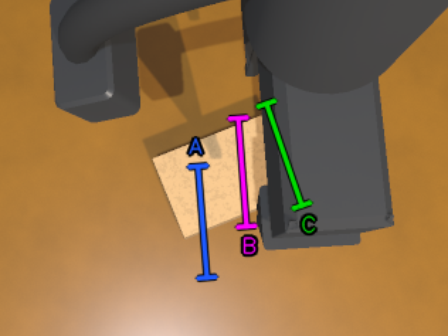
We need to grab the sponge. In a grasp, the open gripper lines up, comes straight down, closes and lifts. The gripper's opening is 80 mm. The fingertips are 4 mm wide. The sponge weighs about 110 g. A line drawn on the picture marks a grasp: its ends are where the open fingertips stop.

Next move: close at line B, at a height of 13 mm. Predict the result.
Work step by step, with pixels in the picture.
Open fingertips: (238, 118) and (246, 226)
Way in: clear.
The fingers overlap it by 13 mm from their tips.
Width at the pads: 64 mm
Once gripped, the pads press on it about 20° from head-on.
Weight: about 110 g
Center of mass: (227, 176), 12 mm horizontally from the middle of where it's gripped
The pads can hold that.
Answer: It's held firmly, and lifts cleanly.
